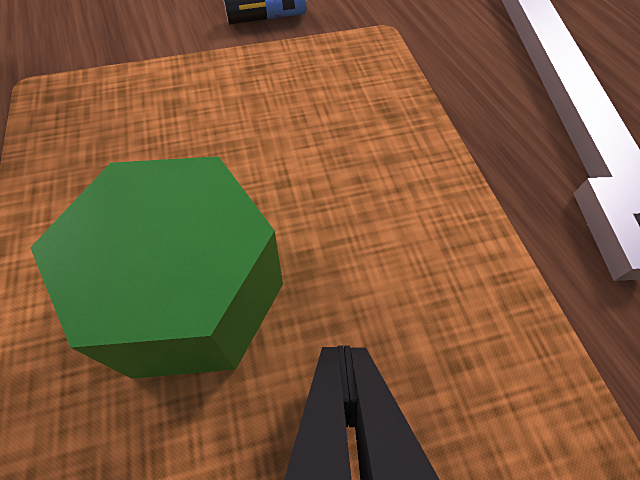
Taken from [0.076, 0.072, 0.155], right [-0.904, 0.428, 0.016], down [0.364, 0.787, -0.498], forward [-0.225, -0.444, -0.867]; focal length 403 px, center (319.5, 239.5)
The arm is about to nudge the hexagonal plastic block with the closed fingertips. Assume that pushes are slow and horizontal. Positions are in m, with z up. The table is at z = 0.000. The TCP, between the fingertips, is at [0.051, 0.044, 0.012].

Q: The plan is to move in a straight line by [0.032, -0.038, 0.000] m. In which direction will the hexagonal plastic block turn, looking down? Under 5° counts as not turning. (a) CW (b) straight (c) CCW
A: b

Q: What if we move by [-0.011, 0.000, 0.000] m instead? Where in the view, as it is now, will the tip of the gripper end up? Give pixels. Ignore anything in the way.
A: [370, 343]

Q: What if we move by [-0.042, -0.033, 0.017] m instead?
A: [405, 218]

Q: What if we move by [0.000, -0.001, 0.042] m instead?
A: [351, 311]
